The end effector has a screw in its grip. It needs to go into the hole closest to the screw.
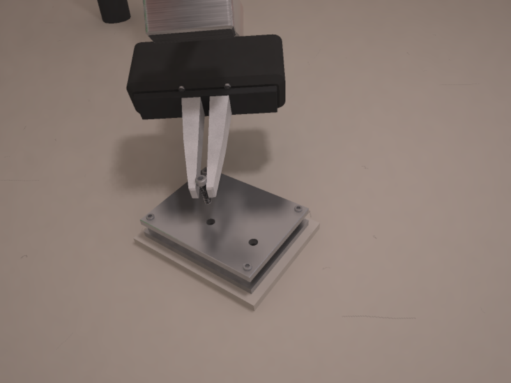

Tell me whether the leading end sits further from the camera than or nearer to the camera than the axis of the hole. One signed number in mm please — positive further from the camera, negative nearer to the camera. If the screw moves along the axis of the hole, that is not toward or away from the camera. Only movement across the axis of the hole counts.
4.6
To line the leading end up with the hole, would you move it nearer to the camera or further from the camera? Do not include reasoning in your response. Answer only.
Nearer
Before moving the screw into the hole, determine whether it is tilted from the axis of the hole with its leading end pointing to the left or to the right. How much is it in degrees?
6° right
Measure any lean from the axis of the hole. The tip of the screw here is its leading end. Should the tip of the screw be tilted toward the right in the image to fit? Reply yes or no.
no
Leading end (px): (208, 201)
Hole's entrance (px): (210, 221)
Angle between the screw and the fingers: 74°
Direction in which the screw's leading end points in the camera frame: [0.15, 0.73, 0.67]
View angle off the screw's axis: 49°
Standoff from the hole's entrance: 14.7 mm
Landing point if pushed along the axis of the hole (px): (210, 217)
